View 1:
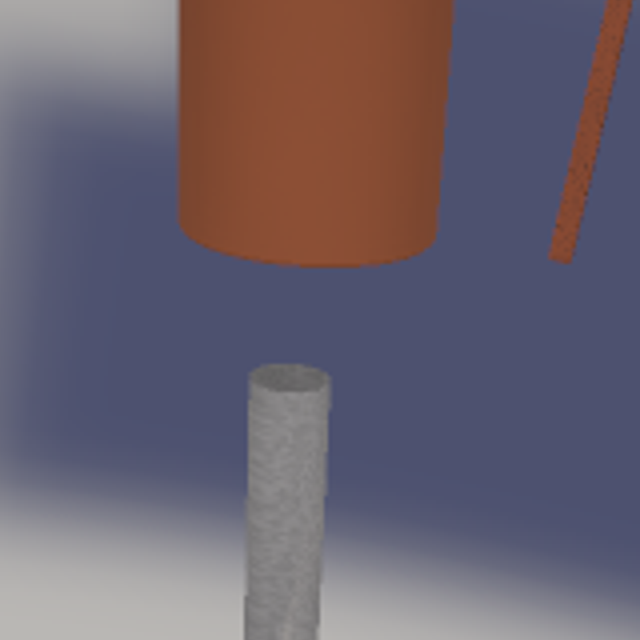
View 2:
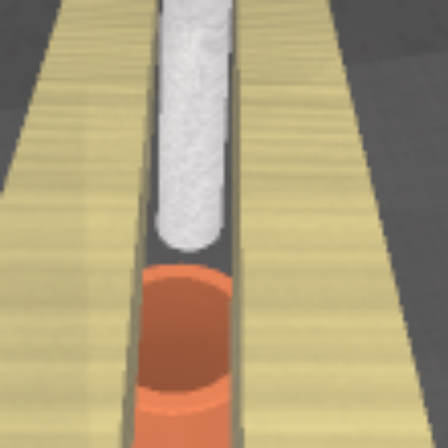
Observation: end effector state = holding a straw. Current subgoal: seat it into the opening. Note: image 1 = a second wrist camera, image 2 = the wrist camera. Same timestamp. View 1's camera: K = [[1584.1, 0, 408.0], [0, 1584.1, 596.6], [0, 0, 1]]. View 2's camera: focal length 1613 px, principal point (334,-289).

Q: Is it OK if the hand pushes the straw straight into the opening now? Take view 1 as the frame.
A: Yes. It's lined up and straight, so push it straight in.
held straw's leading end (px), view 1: (290,377)
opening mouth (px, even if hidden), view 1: (308,231)
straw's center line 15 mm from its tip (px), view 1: (284,530)
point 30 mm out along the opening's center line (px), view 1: (296,554)
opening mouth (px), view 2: (176,332)
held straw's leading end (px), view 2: (189,226)
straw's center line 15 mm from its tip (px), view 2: (192,125)
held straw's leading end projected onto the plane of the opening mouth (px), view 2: (186,312)
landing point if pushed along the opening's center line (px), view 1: (295,221)

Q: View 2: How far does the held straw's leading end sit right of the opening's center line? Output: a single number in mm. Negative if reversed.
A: +1.1

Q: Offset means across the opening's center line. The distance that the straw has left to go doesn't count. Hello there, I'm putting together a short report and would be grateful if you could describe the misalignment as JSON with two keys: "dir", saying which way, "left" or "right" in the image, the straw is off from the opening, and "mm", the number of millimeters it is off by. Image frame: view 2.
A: {"dir": "right", "mm": 1.1}
